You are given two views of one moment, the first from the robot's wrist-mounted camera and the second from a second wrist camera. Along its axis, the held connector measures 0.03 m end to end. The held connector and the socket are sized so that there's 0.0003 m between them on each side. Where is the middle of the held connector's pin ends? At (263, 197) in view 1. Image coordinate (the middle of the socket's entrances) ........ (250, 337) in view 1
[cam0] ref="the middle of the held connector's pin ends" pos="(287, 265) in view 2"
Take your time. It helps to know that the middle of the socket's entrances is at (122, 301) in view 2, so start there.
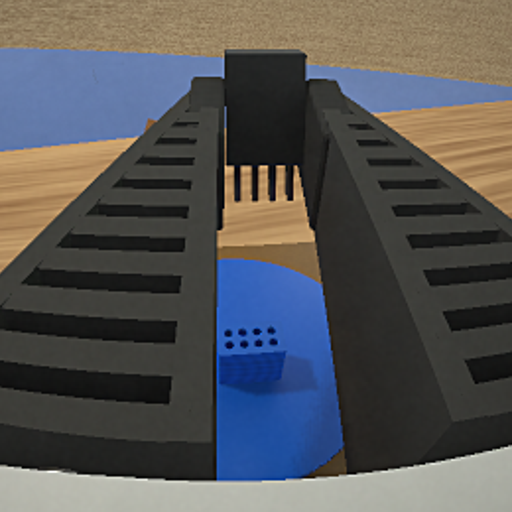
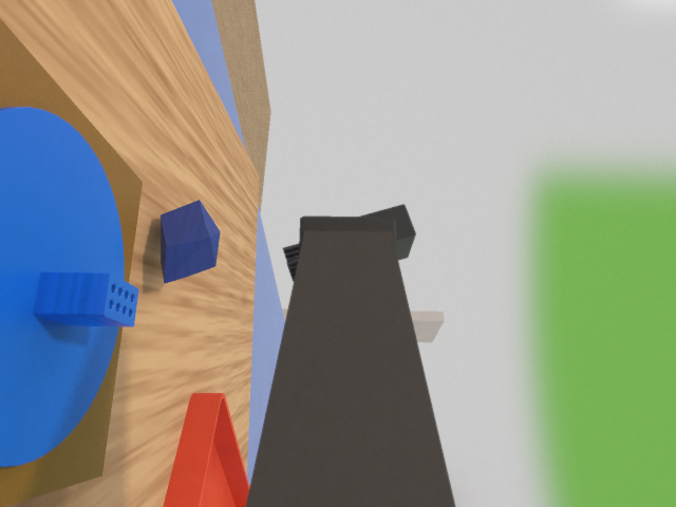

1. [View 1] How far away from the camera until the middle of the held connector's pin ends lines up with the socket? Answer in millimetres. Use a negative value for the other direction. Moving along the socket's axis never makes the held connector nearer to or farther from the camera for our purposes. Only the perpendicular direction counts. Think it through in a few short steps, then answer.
View 1: leading end at (263, 197), socket at (250, 337)
View 2: leading end at (287, 265), socket at (122, 301)
Let g be the gap along the axis, d the offset away from view 1's camera, and s the offset to the right in view 1
s ≈ 0.2 mm
In view 1 it looks 28.5 mm out along the axis: 0.56 g + 0.83 d = 28.5
In view 2 it looks 35.0 mm out along the axis: 0.92 g + 0.14 d + 0.36 s = 35.0
Solving: g = 36.5 mm, d = 9.7 mm
Answer: -9.7
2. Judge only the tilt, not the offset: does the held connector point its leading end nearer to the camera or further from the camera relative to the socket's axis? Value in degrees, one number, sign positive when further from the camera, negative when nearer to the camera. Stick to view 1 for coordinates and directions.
-17
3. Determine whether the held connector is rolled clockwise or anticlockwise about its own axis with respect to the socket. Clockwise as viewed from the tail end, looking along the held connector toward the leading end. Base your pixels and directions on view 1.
clockwise
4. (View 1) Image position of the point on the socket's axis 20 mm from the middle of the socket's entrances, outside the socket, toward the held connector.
(255, 285)
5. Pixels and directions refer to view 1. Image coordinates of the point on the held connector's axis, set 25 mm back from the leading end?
(264, 75)
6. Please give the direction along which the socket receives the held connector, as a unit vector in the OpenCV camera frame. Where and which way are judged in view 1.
[-0.02, 0.84, 0.54]
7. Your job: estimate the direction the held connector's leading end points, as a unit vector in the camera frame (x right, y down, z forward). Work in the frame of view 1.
[0.01, 0.96, 0.27]
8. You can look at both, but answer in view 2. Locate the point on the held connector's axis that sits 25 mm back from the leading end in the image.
(388, 236)
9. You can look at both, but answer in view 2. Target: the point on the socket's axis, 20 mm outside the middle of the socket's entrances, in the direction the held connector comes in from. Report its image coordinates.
(211, 302)
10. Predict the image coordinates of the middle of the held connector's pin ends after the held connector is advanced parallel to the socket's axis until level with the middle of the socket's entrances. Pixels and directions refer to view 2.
(131, 262)
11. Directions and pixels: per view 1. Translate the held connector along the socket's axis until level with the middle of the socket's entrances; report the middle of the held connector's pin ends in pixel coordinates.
(254, 306)
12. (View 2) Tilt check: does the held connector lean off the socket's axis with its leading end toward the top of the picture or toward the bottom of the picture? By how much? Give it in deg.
down, 17°
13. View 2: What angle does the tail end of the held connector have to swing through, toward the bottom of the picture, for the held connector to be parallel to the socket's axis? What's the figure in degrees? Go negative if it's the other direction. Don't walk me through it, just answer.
+17
